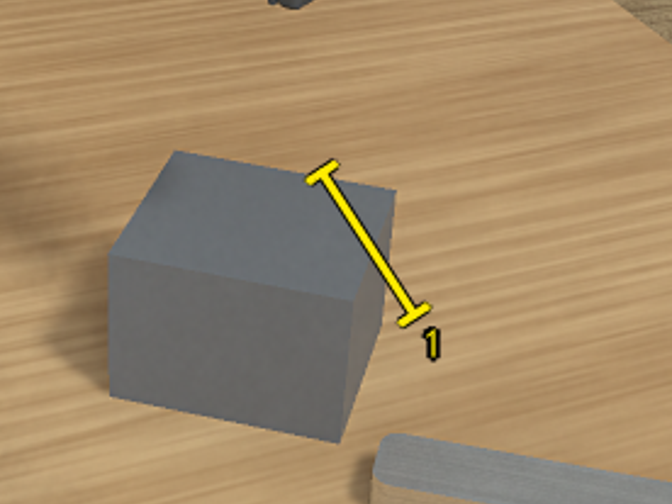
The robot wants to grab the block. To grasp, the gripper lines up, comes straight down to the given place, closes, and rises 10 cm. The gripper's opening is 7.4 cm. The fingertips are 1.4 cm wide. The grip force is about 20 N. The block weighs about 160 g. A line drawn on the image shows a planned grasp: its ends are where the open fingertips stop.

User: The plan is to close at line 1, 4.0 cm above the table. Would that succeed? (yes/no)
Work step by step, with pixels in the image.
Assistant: Open fingertips: [322, 172] and [414, 314]
Way in: clear.
The fingers overlap it by 0.8 cm from their tips.
They meet a corner or a slope.
That's too steep for friction to hold.
Answer: no
